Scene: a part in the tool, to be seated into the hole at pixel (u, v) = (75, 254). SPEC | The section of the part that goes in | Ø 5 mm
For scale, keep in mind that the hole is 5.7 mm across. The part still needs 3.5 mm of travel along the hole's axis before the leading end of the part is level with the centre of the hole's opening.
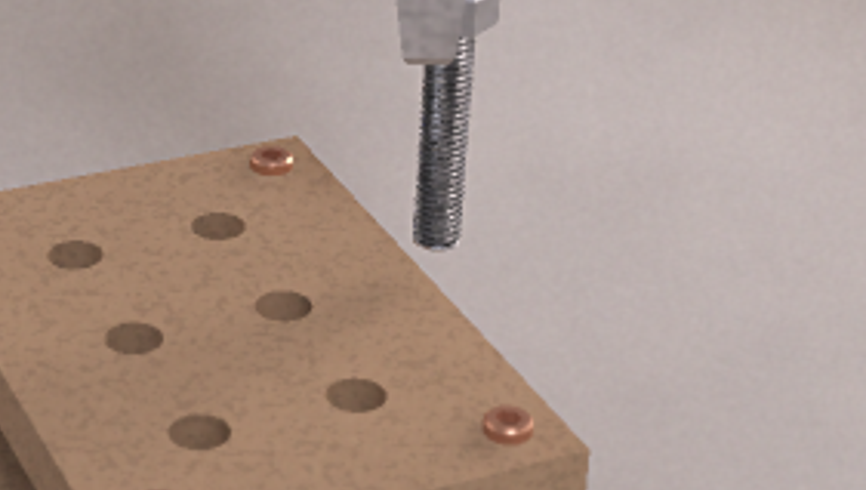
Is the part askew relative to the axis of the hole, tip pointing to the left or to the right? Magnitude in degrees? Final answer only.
1° left
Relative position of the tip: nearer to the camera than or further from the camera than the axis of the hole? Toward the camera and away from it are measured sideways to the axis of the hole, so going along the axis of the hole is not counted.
Nearer
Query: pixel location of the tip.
[436, 240]
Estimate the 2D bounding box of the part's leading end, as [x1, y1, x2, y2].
[412, 228, 459, 251]
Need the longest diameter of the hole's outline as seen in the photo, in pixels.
56
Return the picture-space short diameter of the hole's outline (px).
29
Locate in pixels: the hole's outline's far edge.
[77, 240]
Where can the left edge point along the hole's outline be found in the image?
[46, 254]
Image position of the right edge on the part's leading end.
[459, 240]
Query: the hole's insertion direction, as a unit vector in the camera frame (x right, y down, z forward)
[-0.03, 0.90, 0.43]
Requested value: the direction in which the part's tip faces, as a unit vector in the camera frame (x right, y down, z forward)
[-0.05, 0.91, 0.41]
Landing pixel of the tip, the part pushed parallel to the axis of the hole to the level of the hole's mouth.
[434, 269]
